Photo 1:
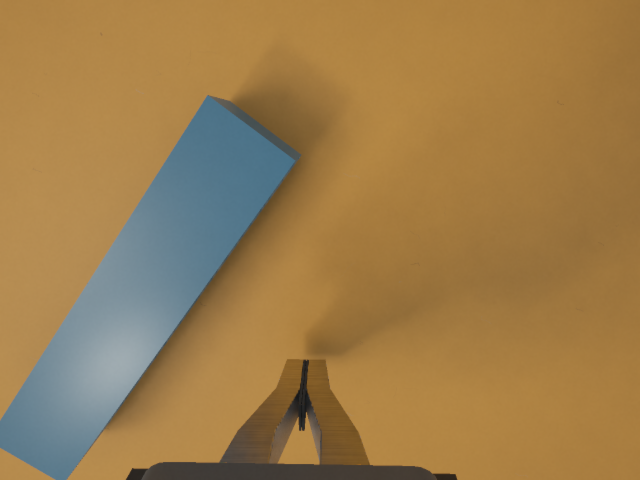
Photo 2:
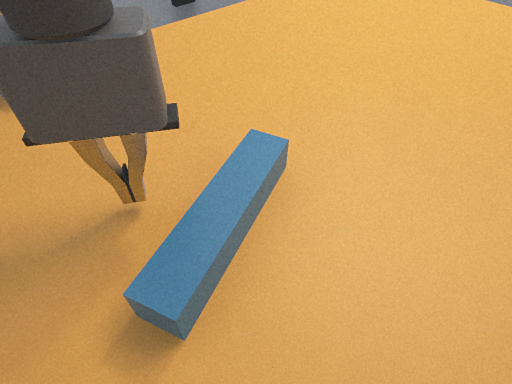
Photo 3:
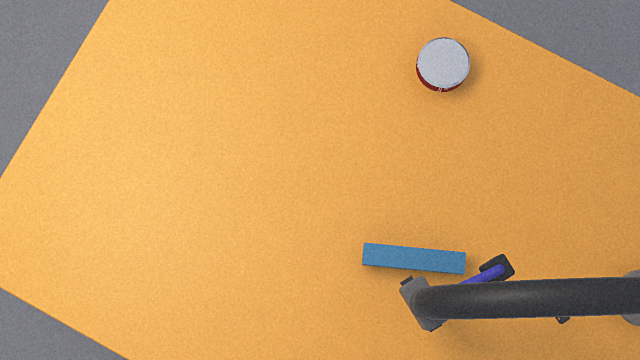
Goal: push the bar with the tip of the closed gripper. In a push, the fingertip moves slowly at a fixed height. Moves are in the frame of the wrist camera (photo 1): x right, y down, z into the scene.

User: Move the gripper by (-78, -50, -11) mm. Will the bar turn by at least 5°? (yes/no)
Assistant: yes
